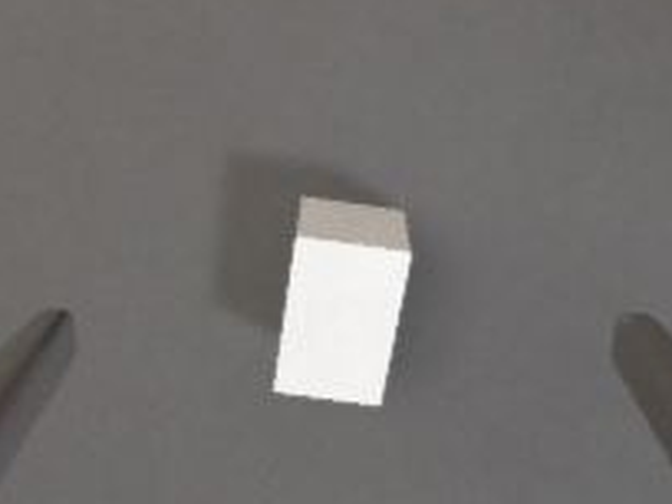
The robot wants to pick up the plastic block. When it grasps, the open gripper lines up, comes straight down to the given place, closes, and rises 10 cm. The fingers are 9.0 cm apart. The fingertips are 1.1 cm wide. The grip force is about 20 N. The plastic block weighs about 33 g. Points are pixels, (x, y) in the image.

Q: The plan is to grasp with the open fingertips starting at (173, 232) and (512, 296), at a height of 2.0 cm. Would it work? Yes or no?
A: Yes
